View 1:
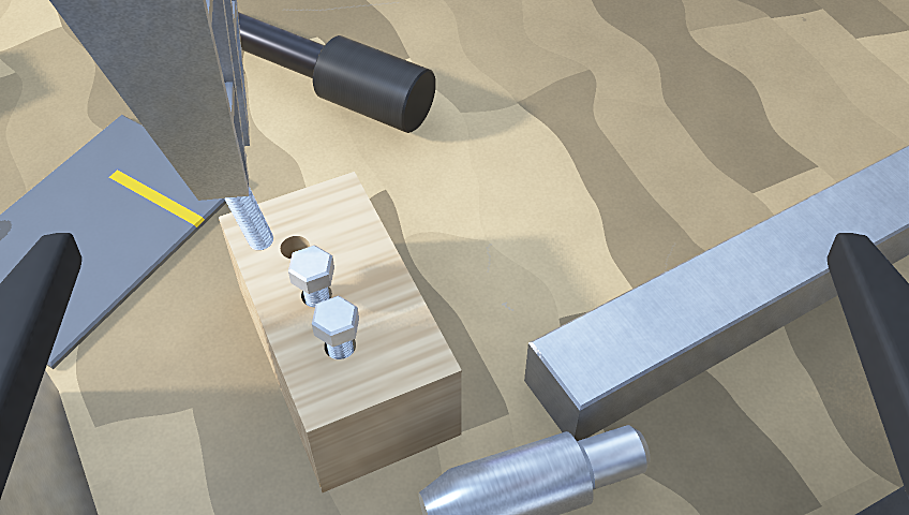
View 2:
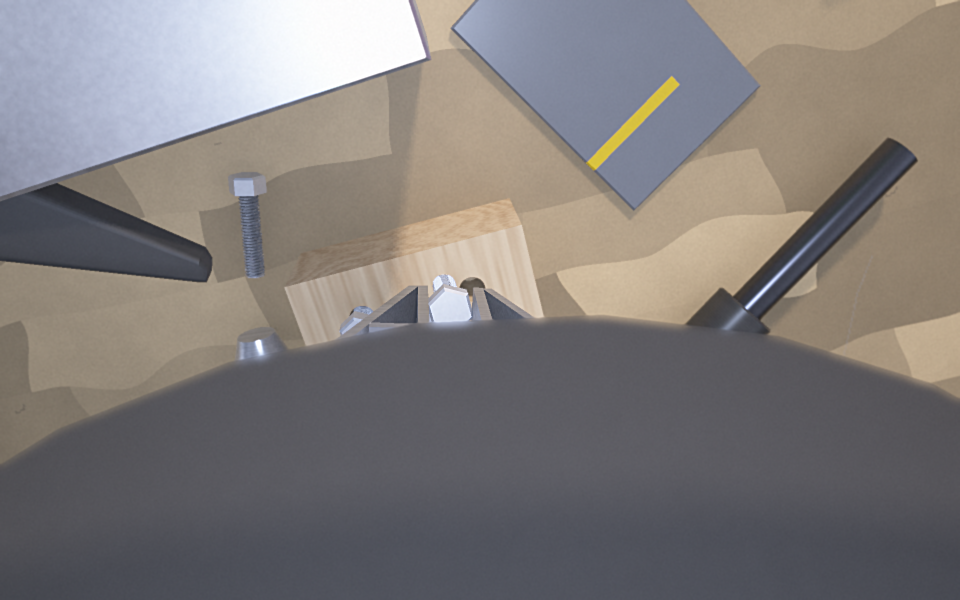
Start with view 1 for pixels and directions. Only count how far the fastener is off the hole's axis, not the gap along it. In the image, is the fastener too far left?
Yes

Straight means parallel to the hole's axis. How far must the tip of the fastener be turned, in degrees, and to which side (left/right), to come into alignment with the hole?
8.7 degrees, left

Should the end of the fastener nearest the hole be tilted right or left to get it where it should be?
left

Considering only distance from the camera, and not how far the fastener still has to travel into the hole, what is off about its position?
It is too close to the camera

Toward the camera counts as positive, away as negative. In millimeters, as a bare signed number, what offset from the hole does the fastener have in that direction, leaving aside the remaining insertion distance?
6

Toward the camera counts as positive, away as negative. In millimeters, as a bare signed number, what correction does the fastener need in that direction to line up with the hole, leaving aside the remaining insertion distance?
-6
